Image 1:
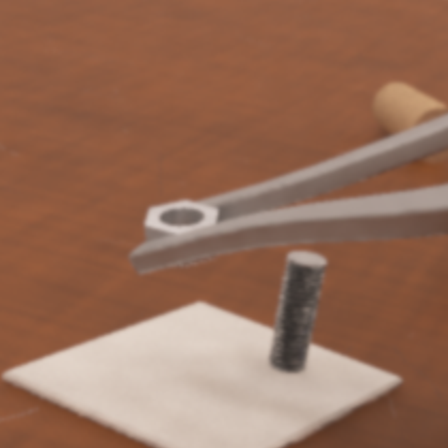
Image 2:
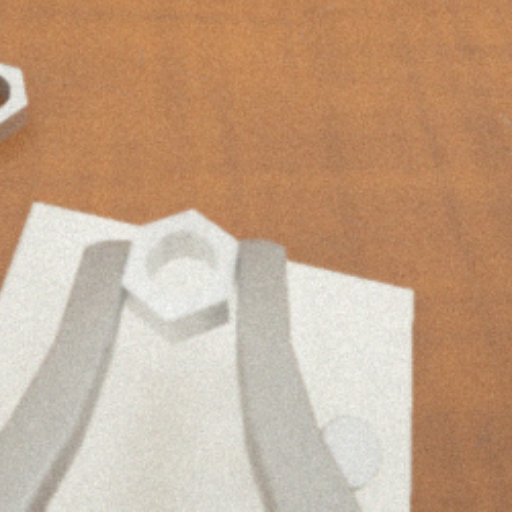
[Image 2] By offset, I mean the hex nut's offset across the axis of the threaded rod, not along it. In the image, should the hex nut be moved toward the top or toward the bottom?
Bottom

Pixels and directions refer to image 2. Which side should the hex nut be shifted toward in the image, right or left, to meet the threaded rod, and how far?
Right, 21.0 mm

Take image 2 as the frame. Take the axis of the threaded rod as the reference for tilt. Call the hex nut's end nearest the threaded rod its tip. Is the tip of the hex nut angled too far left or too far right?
Too far right

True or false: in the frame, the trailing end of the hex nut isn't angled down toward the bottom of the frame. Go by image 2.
True

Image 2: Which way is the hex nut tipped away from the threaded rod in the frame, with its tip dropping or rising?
dropping
